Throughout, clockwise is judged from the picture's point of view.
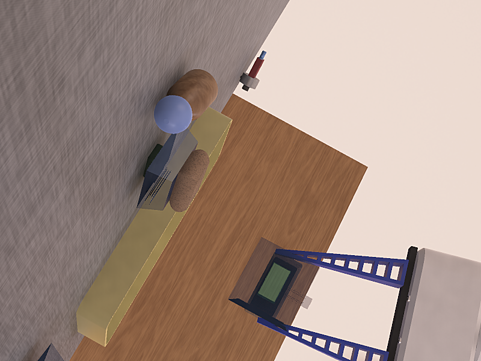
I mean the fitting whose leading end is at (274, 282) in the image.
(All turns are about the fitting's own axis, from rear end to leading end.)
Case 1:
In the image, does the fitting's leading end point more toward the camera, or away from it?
toward

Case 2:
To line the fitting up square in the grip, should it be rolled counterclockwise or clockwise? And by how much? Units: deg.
counterclockwise, 13 degrees
